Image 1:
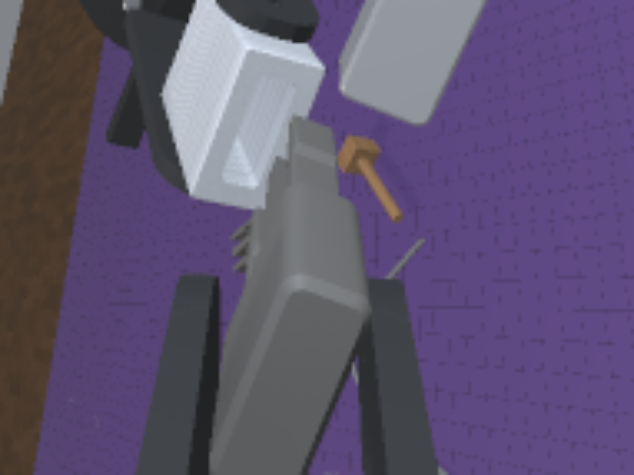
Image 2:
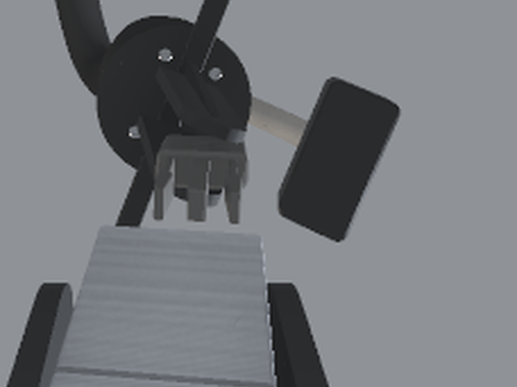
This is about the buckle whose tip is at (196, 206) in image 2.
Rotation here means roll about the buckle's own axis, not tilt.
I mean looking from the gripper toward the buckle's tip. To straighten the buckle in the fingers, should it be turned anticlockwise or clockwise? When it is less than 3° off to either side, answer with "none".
anticlockwise
